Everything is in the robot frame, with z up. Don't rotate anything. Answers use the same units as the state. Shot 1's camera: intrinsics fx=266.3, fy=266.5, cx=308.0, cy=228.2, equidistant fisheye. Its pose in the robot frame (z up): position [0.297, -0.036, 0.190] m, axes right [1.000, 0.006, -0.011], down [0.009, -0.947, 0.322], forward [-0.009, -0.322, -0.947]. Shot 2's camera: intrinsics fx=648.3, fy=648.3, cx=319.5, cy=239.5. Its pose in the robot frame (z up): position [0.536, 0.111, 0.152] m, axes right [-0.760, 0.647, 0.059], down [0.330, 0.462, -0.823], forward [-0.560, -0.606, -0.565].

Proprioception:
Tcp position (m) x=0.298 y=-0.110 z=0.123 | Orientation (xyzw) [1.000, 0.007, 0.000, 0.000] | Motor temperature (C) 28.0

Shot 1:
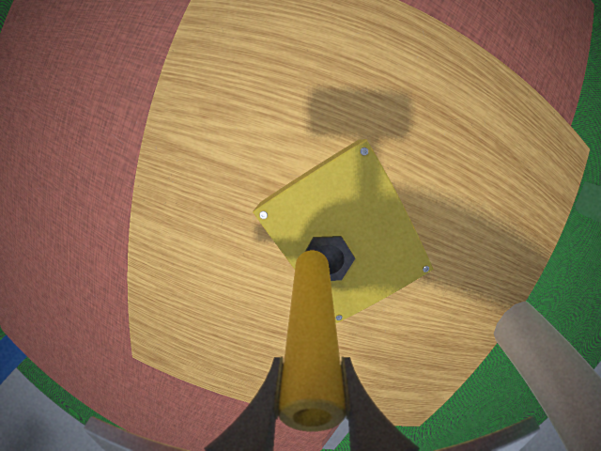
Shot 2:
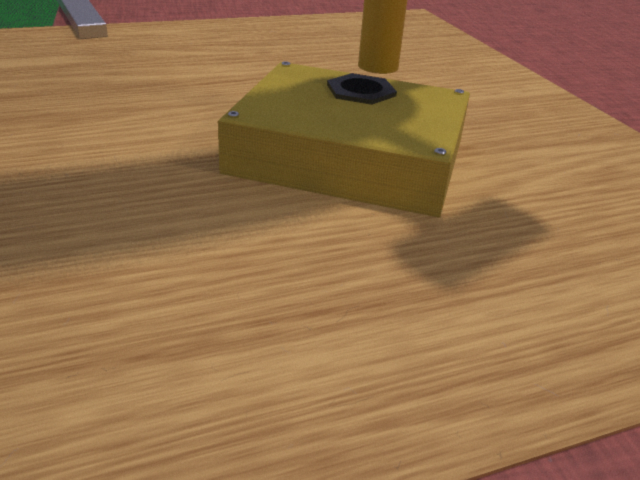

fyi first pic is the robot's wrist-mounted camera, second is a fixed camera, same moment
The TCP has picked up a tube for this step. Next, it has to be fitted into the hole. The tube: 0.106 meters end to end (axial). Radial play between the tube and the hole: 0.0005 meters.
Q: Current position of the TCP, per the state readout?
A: x=0.298 y=-0.110 z=0.123
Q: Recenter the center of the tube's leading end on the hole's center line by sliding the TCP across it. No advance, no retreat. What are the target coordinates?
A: x=0.309 y=-0.110 z=0.123
